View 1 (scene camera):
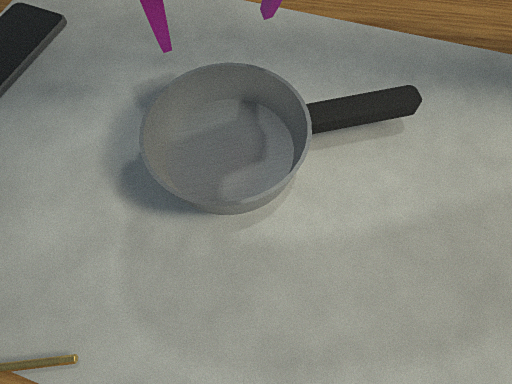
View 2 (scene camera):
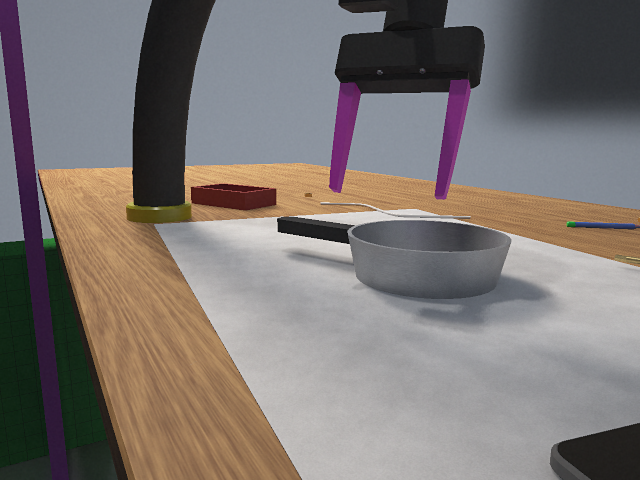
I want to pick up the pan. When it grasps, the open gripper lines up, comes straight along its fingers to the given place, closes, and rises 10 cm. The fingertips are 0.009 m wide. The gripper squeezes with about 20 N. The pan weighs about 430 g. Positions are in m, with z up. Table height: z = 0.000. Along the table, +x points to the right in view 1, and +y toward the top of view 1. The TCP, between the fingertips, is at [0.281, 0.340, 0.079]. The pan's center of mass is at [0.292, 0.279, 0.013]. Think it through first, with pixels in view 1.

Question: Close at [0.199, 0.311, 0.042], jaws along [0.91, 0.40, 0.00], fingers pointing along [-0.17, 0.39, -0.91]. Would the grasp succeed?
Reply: Open fingertips: [79, 108] and [168, 78]
Their height above the table: 0.042 m
Way in: clear.
Between the pads: nothing. They close 0.004 m to the side of it.
Answer: No
